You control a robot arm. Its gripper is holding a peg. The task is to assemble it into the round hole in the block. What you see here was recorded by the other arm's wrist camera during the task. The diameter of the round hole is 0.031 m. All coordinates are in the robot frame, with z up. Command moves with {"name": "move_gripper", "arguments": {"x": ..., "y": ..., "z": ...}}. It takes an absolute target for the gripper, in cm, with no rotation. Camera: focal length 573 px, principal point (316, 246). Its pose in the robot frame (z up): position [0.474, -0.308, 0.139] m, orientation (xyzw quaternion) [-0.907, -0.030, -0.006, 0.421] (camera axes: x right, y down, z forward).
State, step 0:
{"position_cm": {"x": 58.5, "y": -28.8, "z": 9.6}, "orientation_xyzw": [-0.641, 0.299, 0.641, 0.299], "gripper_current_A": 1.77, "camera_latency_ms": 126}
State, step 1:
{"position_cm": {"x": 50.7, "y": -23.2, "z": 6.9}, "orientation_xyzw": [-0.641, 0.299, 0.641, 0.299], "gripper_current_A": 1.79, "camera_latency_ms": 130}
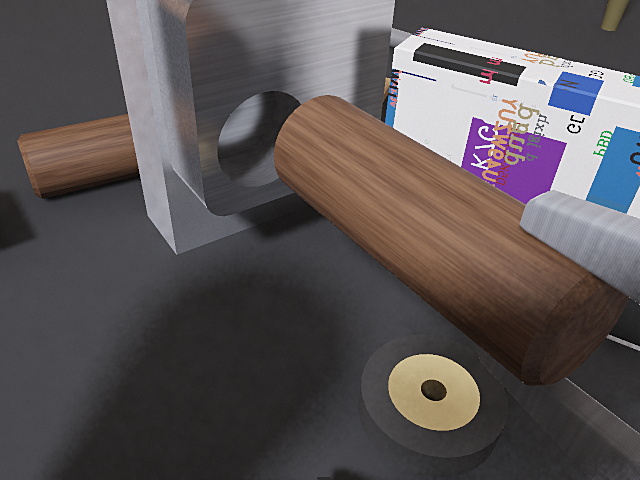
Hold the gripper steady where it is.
{"name": "move_gripper", "arguments": {"x": 50.7, "y": -23.2, "z": 6.9}}
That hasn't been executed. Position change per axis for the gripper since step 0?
{"x": -7.8, "y": 5.6, "z": -2.7}
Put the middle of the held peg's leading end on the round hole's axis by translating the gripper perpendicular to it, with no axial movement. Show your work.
Now at {"x": 50.7, "y": -23.2, "z": 6.9}
Move by {"x": 0.1, "y": 0.0, "z": -1.3}
x: 50.7 + 0.1 = 50.8
y: -23.2 + 0.0 = -23.2
z: 6.9 - 1.3 = 5.6
Answer: {"name": "move_gripper", "arguments": {"x": 50.8, "y": -23.2, "z": 5.6}}
